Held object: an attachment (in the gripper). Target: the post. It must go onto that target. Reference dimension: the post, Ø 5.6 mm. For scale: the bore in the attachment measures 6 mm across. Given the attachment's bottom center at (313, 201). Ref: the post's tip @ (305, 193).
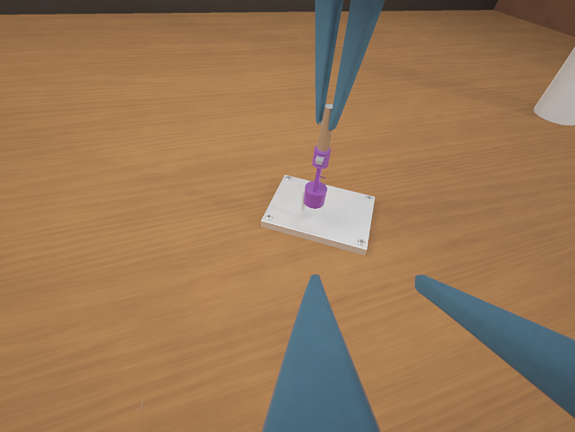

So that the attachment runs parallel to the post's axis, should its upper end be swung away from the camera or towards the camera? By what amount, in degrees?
towards, 0.1 deg

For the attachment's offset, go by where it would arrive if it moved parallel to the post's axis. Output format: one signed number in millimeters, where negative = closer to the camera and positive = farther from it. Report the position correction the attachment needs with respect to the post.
8

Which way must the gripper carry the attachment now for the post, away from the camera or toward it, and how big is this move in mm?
Away from the camera, 8 mm.

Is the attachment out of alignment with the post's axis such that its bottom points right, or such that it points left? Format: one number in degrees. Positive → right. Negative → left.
0.1

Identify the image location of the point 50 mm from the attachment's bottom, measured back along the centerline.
(323, 147)

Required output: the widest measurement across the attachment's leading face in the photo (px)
22 px

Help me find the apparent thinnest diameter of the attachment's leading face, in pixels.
15 px

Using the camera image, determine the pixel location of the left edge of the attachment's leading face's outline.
(303, 199)

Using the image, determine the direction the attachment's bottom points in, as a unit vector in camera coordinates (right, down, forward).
[-0.06, 0.70, 0.72]

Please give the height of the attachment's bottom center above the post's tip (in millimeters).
0 mm

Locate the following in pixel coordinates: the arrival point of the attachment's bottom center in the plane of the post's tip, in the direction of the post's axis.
(313, 201)

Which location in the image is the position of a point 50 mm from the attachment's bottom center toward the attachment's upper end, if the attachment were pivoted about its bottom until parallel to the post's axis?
(323, 147)
